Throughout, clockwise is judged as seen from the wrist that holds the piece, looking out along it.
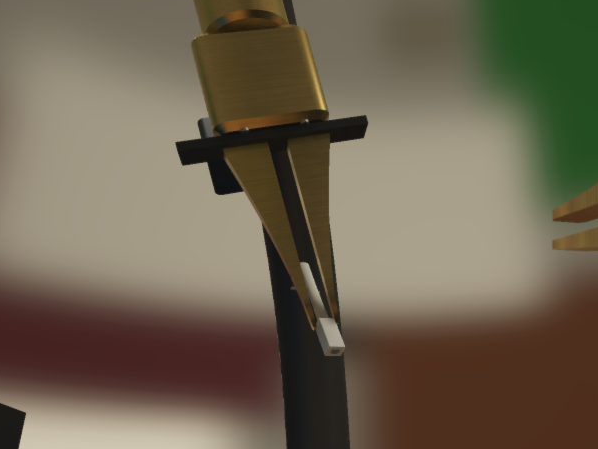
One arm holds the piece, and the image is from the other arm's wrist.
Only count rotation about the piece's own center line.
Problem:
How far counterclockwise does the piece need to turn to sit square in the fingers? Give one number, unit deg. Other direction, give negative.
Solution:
-22.9

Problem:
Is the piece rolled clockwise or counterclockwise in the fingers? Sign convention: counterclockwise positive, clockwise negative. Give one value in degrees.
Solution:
+22.9
